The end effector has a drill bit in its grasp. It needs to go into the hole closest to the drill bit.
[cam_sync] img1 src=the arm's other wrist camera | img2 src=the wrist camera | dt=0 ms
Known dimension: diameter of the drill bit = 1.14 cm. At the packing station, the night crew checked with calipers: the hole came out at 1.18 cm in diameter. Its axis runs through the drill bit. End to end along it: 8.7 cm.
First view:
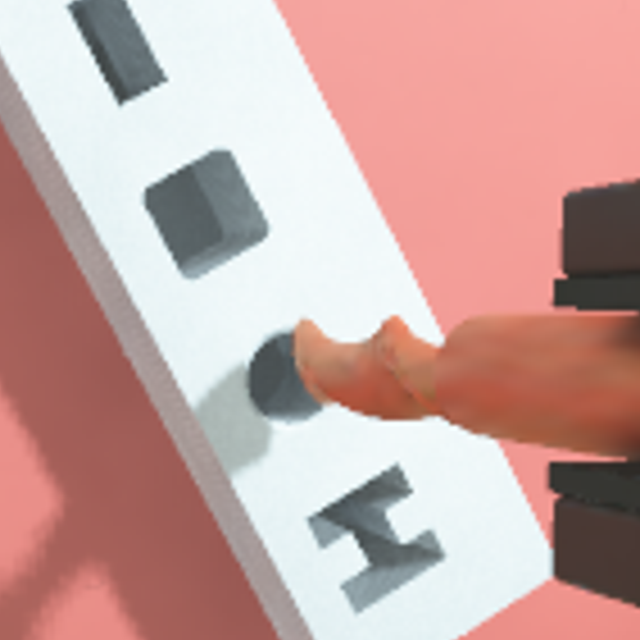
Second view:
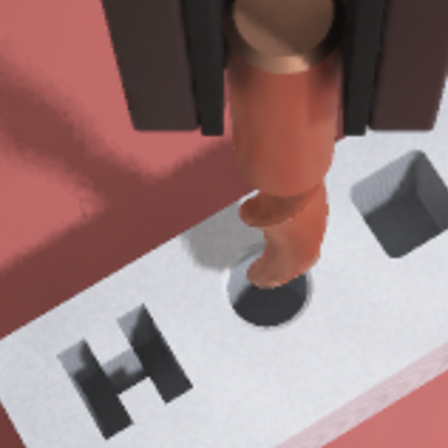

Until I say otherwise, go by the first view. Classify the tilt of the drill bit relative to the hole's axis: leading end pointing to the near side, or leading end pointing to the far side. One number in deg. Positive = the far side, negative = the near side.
0.4
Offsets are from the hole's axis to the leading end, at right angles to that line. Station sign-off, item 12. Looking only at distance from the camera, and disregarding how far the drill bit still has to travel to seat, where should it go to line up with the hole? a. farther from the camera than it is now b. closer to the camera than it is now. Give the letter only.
a
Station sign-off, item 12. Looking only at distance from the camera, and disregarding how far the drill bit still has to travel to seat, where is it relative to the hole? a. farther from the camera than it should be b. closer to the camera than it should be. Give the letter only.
b
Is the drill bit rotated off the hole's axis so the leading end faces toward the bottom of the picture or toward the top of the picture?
down
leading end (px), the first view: (315, 362)
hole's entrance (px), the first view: (293, 378)
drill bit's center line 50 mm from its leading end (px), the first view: (496, 375)
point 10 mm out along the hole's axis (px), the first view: (319, 384)
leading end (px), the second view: (283, 263)
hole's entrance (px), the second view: (267, 286)
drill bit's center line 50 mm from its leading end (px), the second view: (283, 145)
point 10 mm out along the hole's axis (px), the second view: (263, 268)
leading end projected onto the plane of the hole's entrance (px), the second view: (286, 282)
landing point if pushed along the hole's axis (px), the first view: (289, 357)
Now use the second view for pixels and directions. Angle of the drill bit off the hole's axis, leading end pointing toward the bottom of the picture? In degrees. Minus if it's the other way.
0.1
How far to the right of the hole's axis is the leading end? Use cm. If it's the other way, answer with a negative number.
0.28
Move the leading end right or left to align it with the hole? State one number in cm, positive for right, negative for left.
-0.28
